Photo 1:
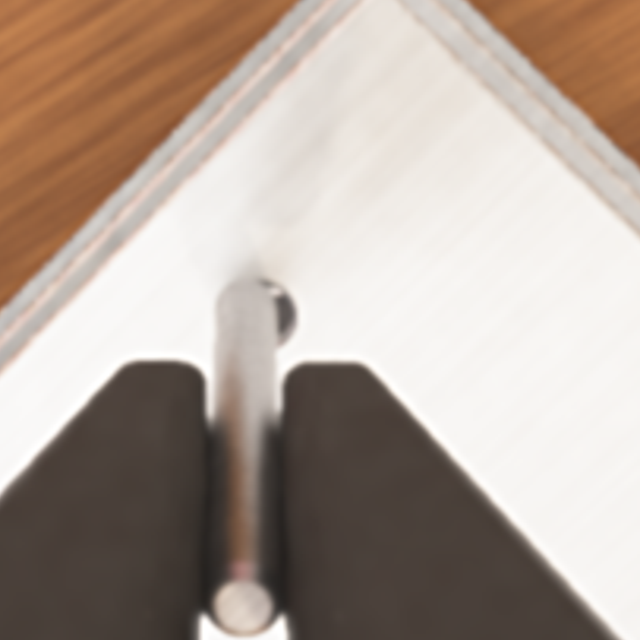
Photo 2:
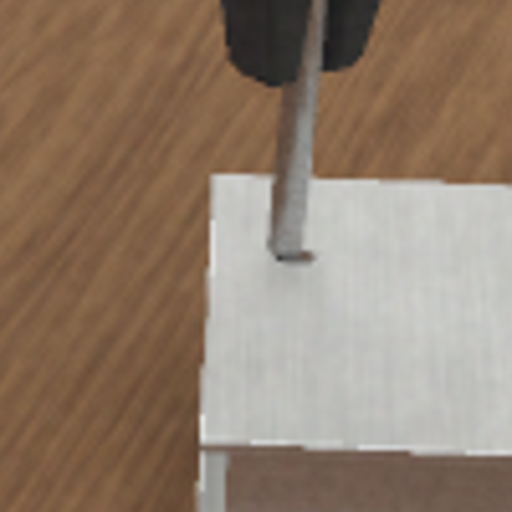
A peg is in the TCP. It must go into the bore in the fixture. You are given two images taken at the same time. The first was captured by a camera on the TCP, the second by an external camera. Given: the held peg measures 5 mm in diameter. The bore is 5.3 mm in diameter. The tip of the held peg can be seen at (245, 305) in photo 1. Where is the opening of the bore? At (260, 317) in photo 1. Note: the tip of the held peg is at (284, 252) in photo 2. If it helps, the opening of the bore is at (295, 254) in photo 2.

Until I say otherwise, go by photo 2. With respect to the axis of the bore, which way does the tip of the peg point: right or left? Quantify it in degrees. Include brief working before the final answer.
Tip at (284, 252)
20 mm back along its center line: (297, 116)
If it were straight, that would be at (291, 118)
The difference has a component of 5.5 px right
At about 7.52 px/mm, that's 5.5 / 7.52 = 0.7 mm
Its back end leans asin(0.7 / 20) = 2° that way, so its tip points left
Answer: left, 2°

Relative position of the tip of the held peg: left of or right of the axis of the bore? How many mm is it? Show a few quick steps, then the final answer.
Tip at (284, 252), bore at (295, 254)
Gap along the axis ≈ 0.2 mm
Pushed straight in, it lands at (284, 254)
Its miss has a component of 11.6 px left
Scale that way ≈ 7.37 px/mm
Offset = 11.6 / 7.37 = 1.6 mm
Answer: left, 1.6 mm

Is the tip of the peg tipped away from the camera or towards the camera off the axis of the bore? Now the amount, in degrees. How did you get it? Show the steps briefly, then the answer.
Tip at (284, 252)
20 mm back along its center line: (297, 116)
If it were straight, that would be at (291, 118)
The difference has a component of 2.3 px away from the camera
At about 3.04 px/mm, that's 2.3 / 3.04 = 0.8 mm
Its back end leans asin(0.8 / 20) = 2° that way, so its tip points towards the camera
Answer: towards, 2°

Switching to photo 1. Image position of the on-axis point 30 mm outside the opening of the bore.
(239, 460)

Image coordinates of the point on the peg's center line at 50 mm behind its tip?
(243, 572)

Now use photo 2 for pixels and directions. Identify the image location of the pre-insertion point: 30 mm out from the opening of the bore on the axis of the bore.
(307, 51)

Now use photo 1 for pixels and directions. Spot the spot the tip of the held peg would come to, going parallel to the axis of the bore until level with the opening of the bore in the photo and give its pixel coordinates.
(245, 304)
